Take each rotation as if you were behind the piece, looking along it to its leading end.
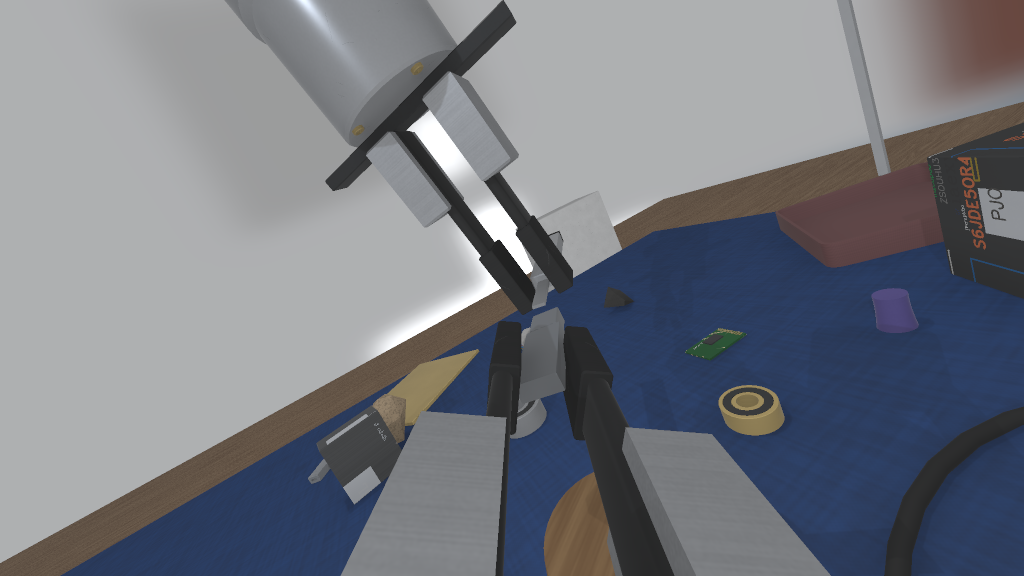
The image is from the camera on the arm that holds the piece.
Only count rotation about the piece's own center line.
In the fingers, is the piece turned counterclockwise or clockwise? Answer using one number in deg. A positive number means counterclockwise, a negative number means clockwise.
31
